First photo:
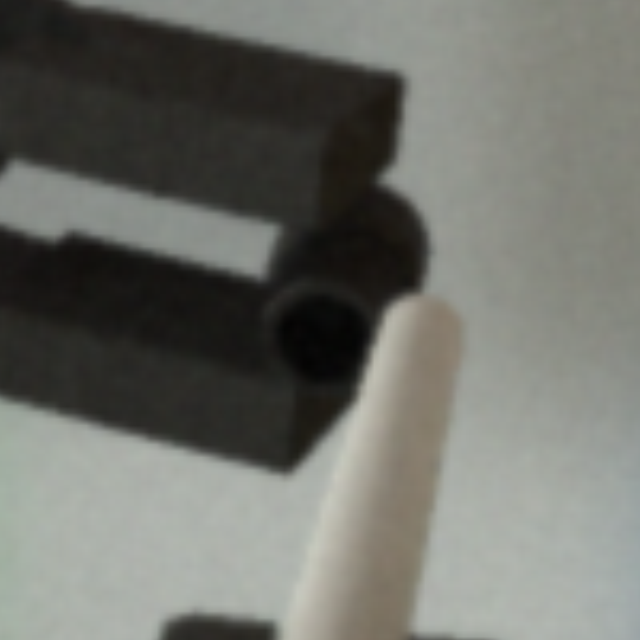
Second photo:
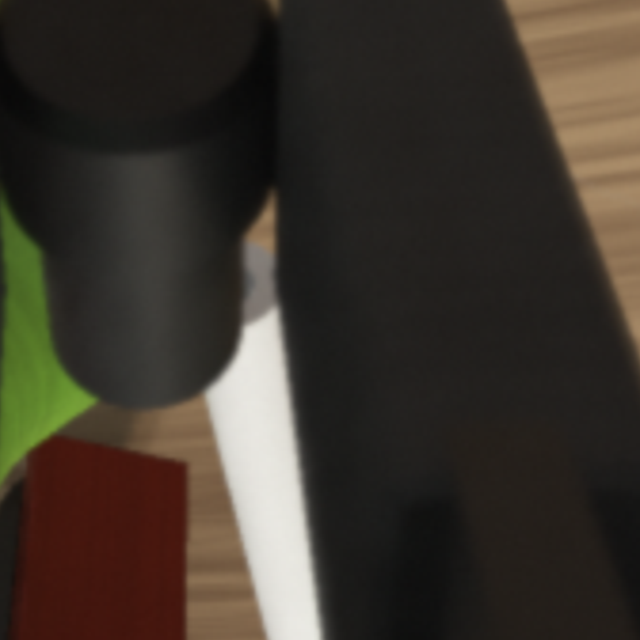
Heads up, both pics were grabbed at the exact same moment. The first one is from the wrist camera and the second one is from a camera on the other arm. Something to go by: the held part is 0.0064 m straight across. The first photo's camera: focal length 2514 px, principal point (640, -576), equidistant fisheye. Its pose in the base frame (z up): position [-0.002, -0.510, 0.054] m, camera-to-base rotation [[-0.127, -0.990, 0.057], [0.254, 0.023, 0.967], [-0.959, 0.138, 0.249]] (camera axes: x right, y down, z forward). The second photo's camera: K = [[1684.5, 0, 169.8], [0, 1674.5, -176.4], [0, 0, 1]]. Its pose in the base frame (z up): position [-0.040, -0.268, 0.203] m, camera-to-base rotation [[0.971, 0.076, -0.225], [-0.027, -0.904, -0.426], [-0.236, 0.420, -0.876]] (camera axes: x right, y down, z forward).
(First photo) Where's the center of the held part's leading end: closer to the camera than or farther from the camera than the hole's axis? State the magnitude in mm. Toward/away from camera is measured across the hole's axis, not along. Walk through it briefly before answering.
The first photo: tip at (423, 334), hole at (324, 340)
The second photo: tip at (230, 283), hole at (146, 326)
Let g be the gap along the axis, d the offset away from the first photo's camera, and s the offset to the right in the first photo
s ≈ 7.3 mm
In the first photo it looks -2.8 mm out along the axis: 0.38 g + 0.92 d - 0.04 s = -2.8
In the second photo it looks -2.2 mm out along the axis: 0.55 g + 0.1 d - 0.83 s = -2.2
Solving: g = 8.1 mm, d = -6.1 mm
Answer: Closer, 6.1 mm
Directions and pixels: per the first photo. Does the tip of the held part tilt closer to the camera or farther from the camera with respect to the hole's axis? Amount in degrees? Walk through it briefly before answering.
If it were straight, the held part would be seen about 22° from end-on
It's seen about 14° from end-on
Its back end leans 22 - 14 = 8° closer to the camera, so its tip points farther from the camera
Answer: Farther, 8°
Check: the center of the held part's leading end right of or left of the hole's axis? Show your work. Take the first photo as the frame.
Tip at (423, 334), hole at (324, 340)
Gap along the axis ≈ 8.3 mm
Pushed straight in, it lands at (431, 297)
Its miss has a component of 91.9 px right
Scale that way ≈ 12.6 px/mm
Offset = 91.9 / 12.6 = 7.3 mm
Answer: Right
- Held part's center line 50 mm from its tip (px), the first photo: (371, 541)
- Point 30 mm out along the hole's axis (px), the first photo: (274, 494)
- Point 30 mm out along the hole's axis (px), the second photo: (161, 586)
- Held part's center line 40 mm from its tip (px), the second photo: (296, 582)
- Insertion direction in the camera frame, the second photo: [-0.02, -0.76, -0.65]
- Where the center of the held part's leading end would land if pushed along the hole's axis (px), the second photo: (230, 200)
